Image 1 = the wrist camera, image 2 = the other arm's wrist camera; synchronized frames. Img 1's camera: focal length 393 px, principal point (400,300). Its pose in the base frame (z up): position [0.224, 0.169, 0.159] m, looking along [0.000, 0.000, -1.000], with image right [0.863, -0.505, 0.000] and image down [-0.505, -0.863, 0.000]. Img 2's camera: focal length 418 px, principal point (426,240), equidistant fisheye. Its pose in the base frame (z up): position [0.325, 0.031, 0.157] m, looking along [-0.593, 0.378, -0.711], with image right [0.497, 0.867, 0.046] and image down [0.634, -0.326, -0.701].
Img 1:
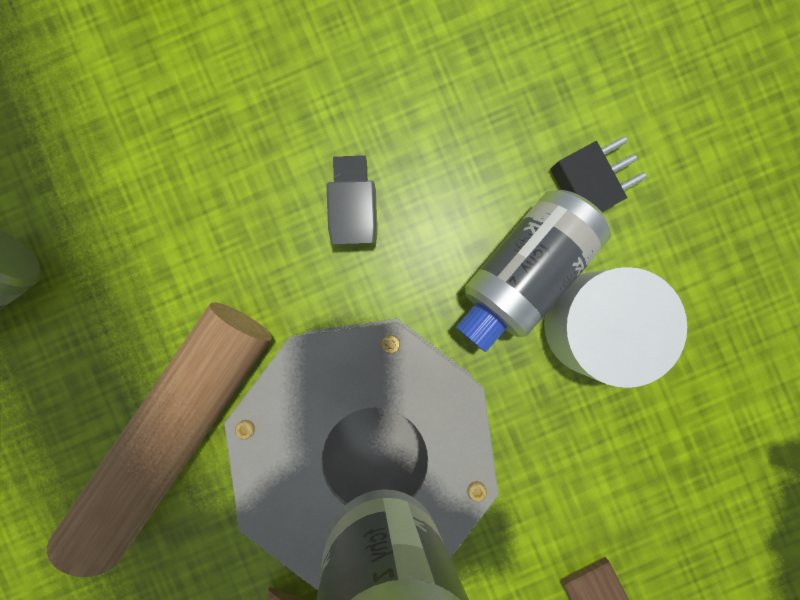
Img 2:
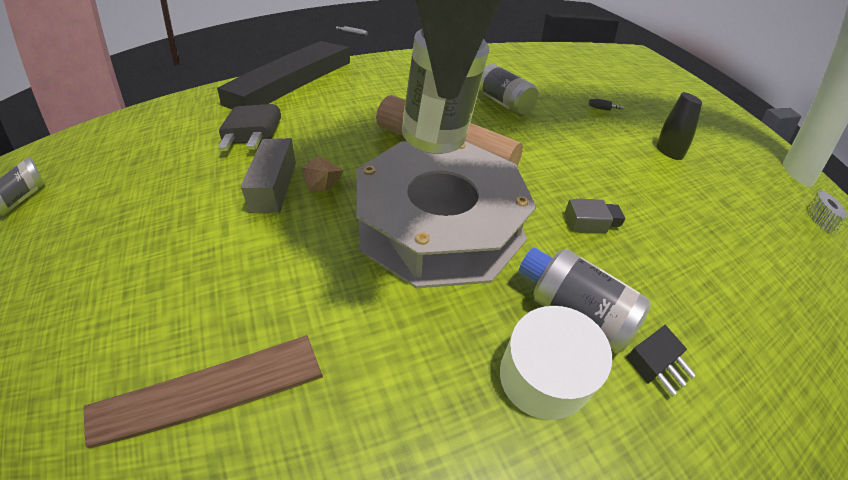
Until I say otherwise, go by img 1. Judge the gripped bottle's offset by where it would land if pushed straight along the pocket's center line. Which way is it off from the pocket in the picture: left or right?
Right
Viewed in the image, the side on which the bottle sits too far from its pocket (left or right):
Right
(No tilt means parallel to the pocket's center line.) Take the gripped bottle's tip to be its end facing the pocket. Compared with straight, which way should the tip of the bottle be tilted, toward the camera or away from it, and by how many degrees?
Toward the camera, 6°
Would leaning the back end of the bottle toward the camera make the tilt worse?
Yes
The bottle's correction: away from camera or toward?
Toward the camera.
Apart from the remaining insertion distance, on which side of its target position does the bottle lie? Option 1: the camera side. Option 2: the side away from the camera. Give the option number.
2
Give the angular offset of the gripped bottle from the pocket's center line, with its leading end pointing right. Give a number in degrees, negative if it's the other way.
-6
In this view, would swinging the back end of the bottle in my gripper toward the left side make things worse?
No
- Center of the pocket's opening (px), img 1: (374,461)
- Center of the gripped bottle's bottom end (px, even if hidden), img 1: (381,545)
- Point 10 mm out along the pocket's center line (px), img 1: (372,474)
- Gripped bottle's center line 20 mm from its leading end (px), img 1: (389,597)
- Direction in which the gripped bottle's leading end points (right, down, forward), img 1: [-0.12, 0.10, 0.99]
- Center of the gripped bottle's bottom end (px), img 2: (433,136)
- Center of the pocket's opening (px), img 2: (443,191)
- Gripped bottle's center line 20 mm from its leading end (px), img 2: (440,99)
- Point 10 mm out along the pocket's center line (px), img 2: (444,175)
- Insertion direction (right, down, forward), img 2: [-0.05, 0.70, 0.71]
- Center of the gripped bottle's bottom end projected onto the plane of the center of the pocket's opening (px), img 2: (429,196)
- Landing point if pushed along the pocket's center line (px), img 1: (386,481)
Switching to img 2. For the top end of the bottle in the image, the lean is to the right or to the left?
right
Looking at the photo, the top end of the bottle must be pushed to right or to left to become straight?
left
